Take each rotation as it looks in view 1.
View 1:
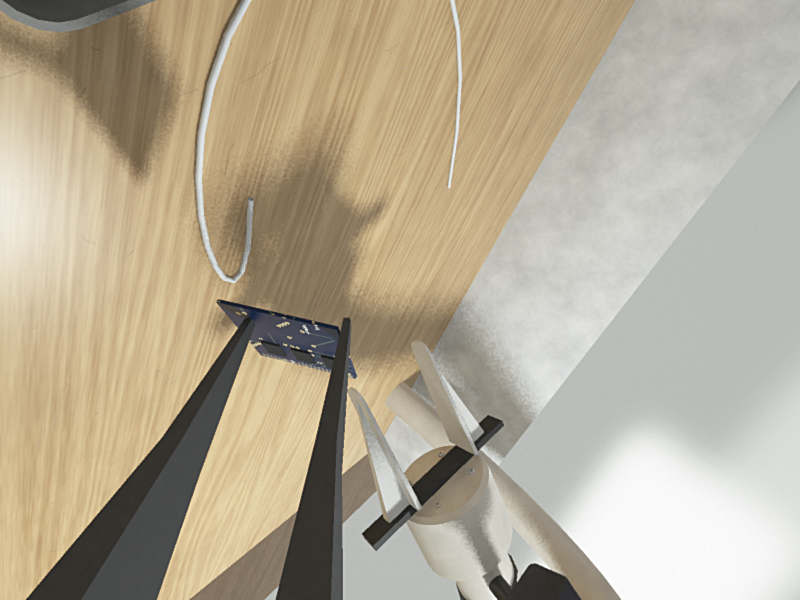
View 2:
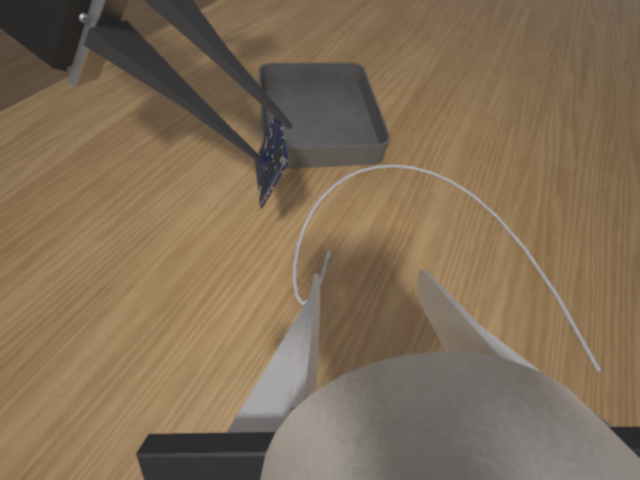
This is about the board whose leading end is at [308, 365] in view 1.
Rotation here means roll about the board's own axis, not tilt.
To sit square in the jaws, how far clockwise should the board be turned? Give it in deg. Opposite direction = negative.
-15.1
